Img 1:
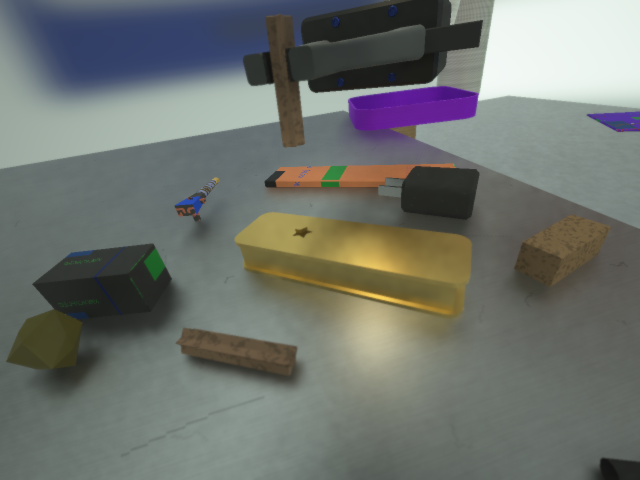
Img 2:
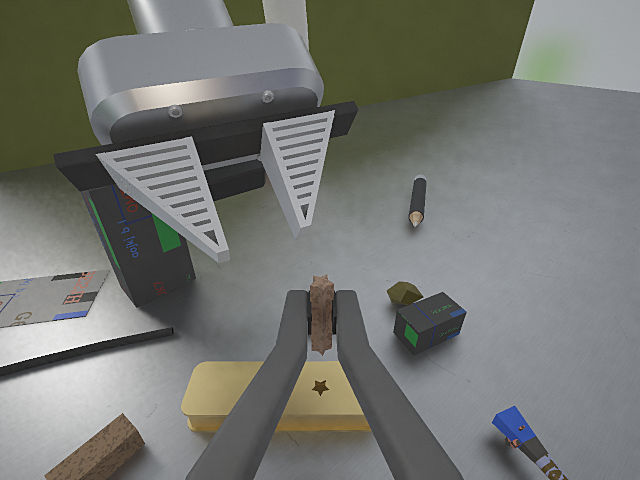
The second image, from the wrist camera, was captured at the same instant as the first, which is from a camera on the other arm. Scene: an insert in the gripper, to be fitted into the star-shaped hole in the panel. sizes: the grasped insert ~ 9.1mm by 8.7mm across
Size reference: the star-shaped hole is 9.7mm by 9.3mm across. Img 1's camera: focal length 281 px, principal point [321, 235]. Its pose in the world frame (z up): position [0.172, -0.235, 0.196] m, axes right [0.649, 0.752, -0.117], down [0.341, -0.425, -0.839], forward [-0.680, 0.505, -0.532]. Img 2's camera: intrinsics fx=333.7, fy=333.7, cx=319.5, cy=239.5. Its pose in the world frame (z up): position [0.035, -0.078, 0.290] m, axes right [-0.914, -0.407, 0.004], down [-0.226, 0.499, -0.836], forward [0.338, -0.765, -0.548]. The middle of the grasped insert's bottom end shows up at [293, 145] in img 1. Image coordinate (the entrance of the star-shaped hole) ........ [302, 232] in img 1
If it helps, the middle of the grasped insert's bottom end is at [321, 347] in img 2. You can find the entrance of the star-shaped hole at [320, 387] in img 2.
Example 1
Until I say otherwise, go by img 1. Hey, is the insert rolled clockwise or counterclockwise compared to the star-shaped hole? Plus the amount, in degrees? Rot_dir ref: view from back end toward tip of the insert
Counterclockwise, 7°
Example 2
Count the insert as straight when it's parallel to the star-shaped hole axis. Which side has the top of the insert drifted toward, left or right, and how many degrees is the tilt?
Right, 3°
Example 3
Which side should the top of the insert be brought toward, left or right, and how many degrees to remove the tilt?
Left, 3°
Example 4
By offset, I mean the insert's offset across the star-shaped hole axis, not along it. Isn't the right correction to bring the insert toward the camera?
Yes
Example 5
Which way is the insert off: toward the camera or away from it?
Away from the camera, 4.5 mm.
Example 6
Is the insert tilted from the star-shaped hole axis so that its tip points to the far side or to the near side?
Near side
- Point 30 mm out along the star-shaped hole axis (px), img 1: [290, 170]
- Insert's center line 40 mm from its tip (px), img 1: [278, 24]
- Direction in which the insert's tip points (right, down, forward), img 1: [0.08, 0.88, 0.47]
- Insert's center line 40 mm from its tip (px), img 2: [321, 285]
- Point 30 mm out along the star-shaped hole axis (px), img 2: [320, 349]
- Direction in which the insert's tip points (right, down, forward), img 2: [0.00, 0.79, 0.62]
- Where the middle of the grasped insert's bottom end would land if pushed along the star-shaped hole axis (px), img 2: [320, 396]
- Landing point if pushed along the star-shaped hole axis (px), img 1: [307, 226]
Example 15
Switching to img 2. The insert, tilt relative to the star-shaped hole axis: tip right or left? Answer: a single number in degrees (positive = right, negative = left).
0
